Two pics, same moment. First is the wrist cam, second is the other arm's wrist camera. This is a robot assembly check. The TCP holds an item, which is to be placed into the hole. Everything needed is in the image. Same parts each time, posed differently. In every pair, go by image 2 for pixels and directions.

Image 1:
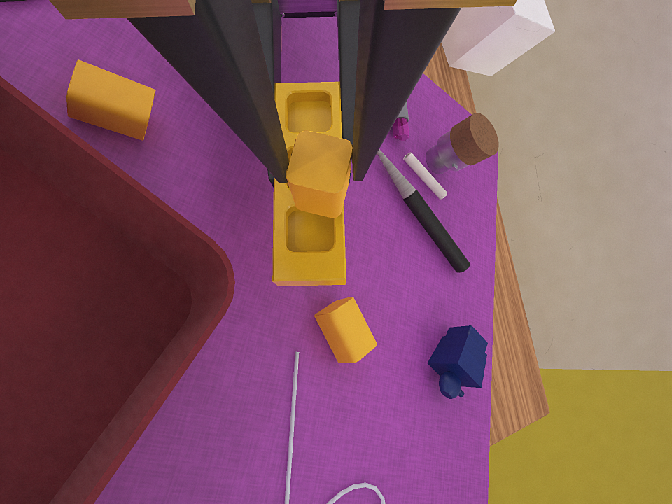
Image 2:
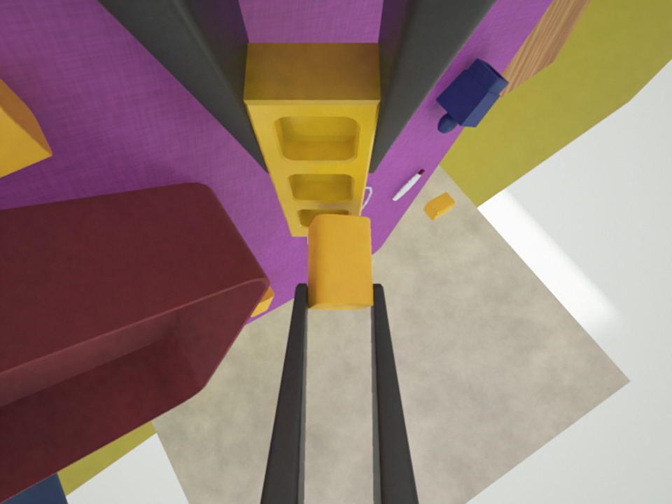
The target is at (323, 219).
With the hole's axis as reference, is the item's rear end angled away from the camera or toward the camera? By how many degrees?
away, 2.0°
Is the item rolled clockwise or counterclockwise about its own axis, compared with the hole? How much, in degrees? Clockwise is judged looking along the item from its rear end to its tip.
clockwise, 15.3°
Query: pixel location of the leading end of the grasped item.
(338, 223)
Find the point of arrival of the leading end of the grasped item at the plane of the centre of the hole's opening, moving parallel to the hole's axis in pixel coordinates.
(338, 206)
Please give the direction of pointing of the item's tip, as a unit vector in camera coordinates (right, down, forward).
[-0.02, -0.97, 0.25]

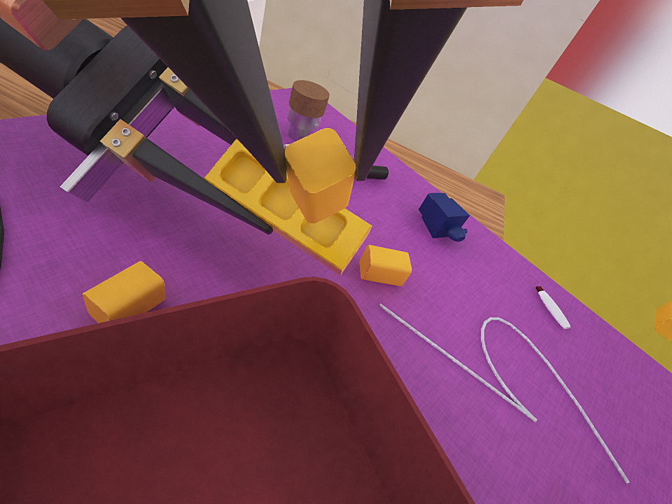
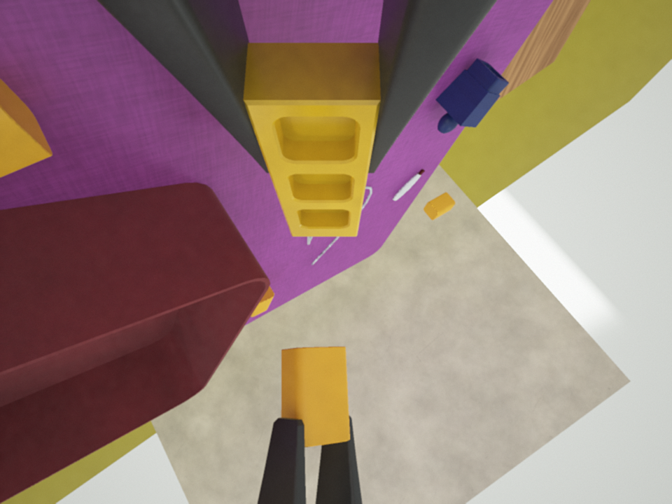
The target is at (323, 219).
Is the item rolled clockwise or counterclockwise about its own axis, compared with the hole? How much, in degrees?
clockwise, 26.7°
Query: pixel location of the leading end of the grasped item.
(312, 348)
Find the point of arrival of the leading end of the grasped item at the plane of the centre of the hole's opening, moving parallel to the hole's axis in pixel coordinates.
(315, 219)
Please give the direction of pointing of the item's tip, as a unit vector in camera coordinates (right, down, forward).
[-0.04, -0.96, 0.28]

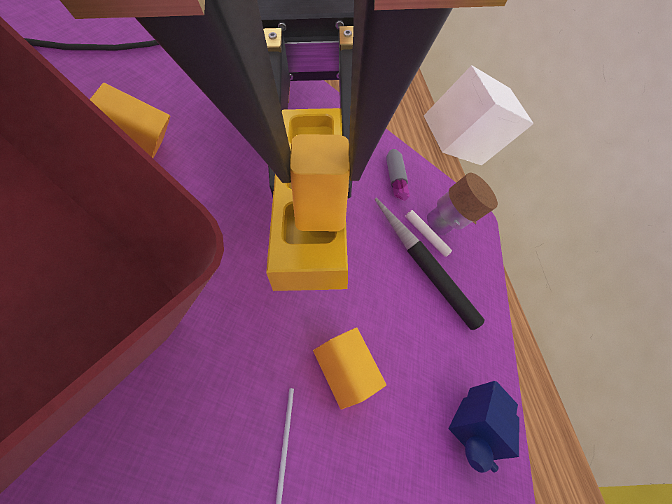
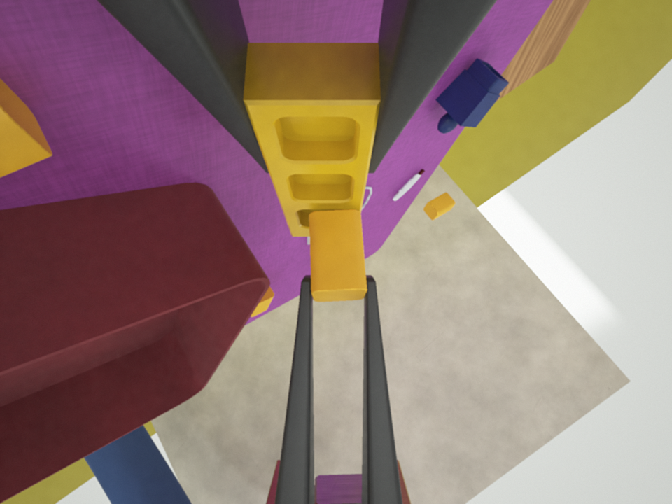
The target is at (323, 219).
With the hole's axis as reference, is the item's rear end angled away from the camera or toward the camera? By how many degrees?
toward, 2.4°
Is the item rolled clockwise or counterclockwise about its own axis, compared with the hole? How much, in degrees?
0.0°
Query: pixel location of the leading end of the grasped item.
(334, 220)
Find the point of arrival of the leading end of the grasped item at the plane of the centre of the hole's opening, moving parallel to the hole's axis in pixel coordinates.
(334, 216)
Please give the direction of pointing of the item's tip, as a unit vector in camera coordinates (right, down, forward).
[-0.05, -0.95, 0.32]

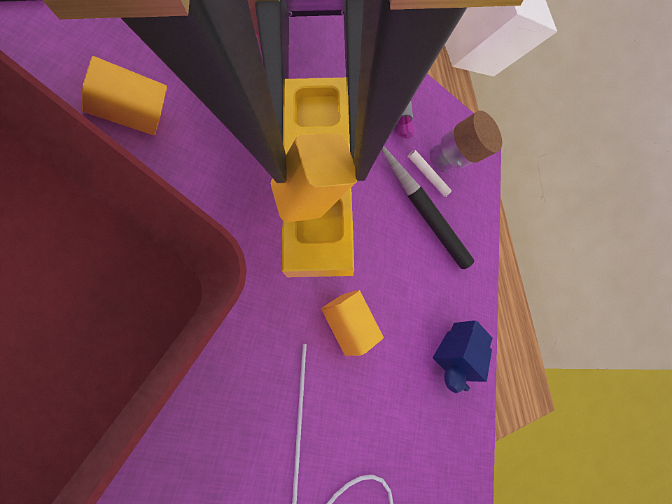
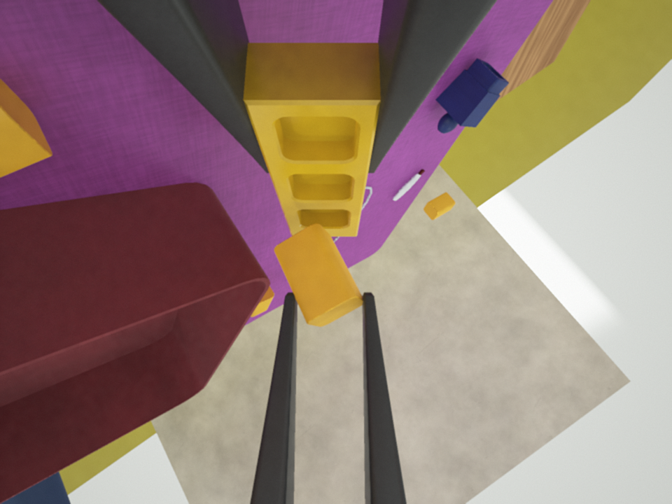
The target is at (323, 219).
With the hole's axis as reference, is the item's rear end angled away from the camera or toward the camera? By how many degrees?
toward, 7.9°
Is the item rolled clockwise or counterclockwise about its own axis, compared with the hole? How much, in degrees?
counterclockwise, 15.8°
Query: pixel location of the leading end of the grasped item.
(303, 242)
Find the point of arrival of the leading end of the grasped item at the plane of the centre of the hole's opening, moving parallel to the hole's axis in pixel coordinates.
(303, 214)
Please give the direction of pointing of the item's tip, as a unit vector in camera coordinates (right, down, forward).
[-0.43, -0.83, 0.35]

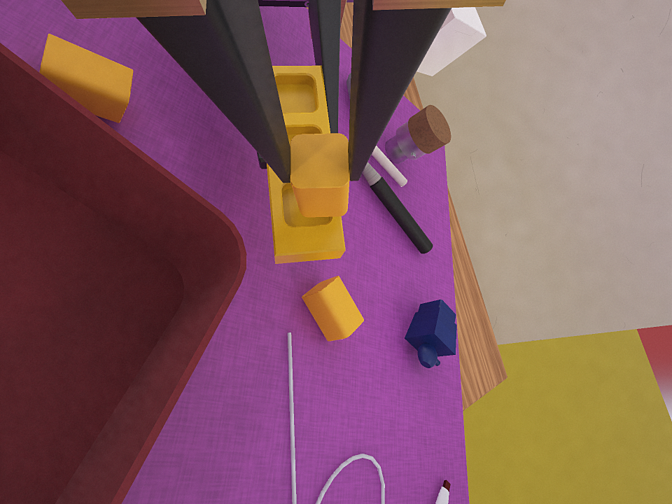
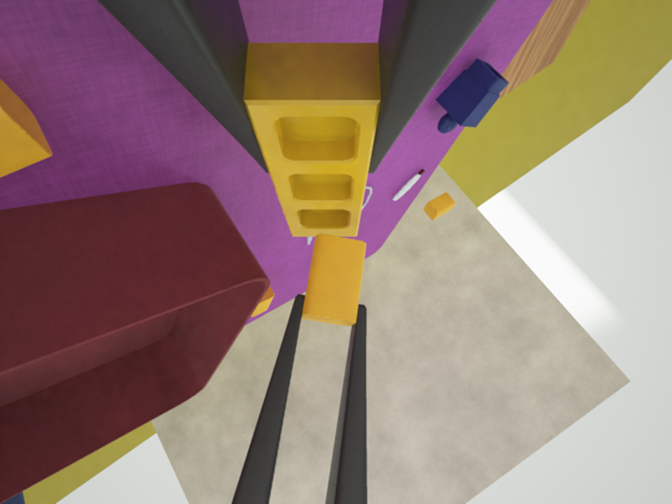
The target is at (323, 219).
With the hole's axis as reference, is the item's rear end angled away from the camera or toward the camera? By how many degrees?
toward, 0.1°
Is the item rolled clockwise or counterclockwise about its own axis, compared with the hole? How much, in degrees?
clockwise, 5.5°
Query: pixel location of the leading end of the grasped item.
(339, 244)
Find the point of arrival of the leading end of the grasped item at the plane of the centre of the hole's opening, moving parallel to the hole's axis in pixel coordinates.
(339, 220)
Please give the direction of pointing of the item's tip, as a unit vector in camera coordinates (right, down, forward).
[0.15, -0.95, 0.28]

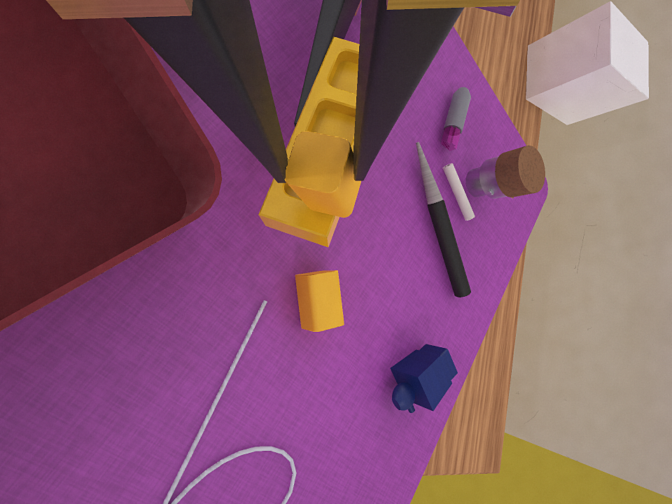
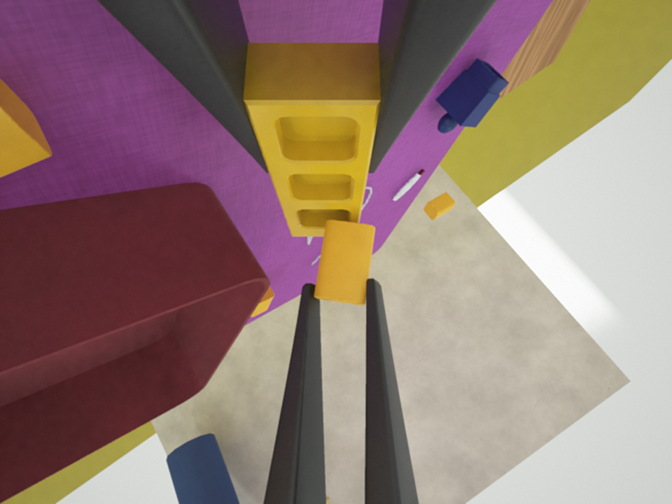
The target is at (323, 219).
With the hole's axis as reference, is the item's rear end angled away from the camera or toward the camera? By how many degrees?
away, 6.0°
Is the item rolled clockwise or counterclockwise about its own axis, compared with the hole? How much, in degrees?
counterclockwise, 2.7°
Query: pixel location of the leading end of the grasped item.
(350, 228)
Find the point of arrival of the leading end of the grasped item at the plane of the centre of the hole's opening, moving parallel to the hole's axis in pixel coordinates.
(350, 222)
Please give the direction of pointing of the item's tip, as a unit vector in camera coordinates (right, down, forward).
[0.15, -0.97, 0.18]
